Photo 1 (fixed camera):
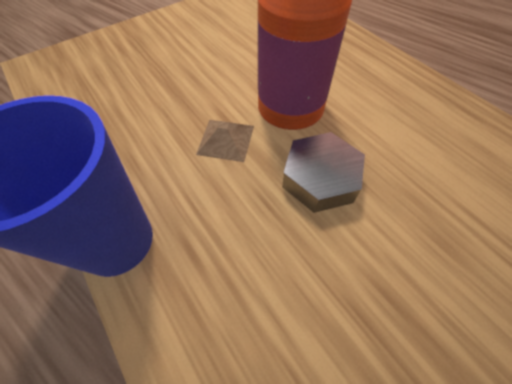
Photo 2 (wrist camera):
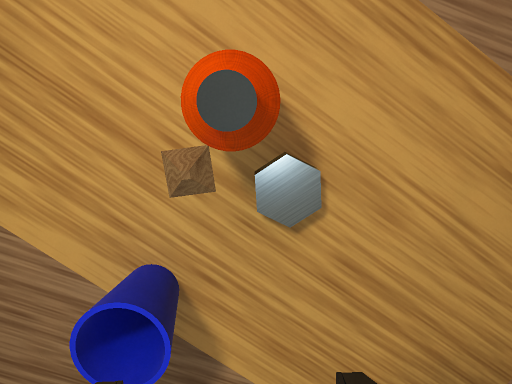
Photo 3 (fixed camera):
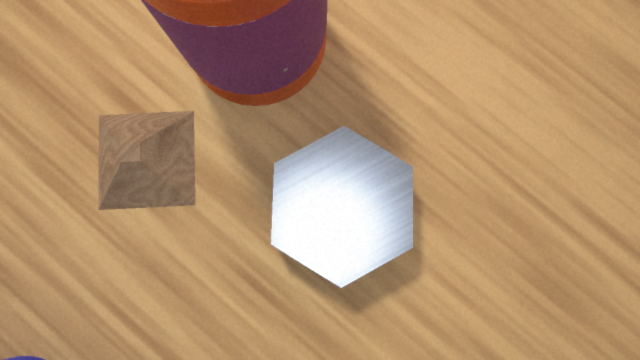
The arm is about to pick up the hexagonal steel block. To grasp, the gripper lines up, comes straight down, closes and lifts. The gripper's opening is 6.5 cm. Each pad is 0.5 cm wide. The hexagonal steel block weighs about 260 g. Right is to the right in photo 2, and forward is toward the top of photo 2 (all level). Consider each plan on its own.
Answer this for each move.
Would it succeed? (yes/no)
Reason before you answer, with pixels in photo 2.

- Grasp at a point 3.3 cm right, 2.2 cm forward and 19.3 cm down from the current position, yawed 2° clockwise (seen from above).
Open fingertips: (244, 188) and (330, 188)
Their height above the table: 0.6 cm
Way in: clear.
The fingers overlap it by 1.2 cm from their tips.
Width at the pads: 4.7 cm
Once gripped, the pads press on it head-on.
Weight: about 260 g
Center of mass: (287, 189), 0.0 cm horizontally from the middle of where it's gripped
The pads can hold that.
Answer: yes

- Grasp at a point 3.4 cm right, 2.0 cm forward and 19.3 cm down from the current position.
Open fingertips: (244, 193) and (330, 189)
Their height above the table: 0.6 cm
Way in: clear.
The fingers overlap it by 1.2 cm from their tips.
Width at the pads: 4.7 cm
Once gripped, the pads press on it head-on.
Weight: about 260 g
Center of mass: (287, 189), 0.2 cm horizontally from the middle of where it's gripped
The pads can hold that.
Answer: yes

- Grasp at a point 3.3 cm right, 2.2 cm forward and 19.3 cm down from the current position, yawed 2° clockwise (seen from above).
Open fingertips: (243, 189) and (329, 188)
Their height above the table: 0.6 cm
Way in: clear.
The fingers overlap it by 1.1 cm from their tips.
Width at the pads: 4.7 cm
Once gripped, the pads press on it head-on.
Weight: about 260 g
Center of mass: (287, 189), 0.0 cm horizontally from the middle of where it's gripped
The pads can hold that.
Answer: yes

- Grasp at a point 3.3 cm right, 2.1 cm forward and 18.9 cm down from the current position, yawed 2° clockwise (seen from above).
Open fingertips: (243, 191) and (330, 190)
Their height above the table: 0.9 cm
Way in: clear.
The fingers overlap it by 0.8 cm from their tips.
Width at the pads: 4.7 cm
Once gripped, the pads press on it head-on.
Weight: about 260 g
Center of mass: (287, 189), 0.2 cm horizontally from the middle of where it's gripped
The pads can hold that.
Answer: yes

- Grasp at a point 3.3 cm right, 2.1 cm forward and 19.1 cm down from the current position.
Open fingertips: (243, 191) and (330, 188)
Their height above the table: 0.8 cm
Way in: clear.
The fingers overlap it by 1.0 cm from their tips.
Width at the pads: 4.7 cm
Once gripped, the pads press on it head-on.
Weight: about 260 g
Center of mass: (287, 189), 0.1 cm horizontally from the middle of where it's gripped
The pads can hold that.
Answer: yes
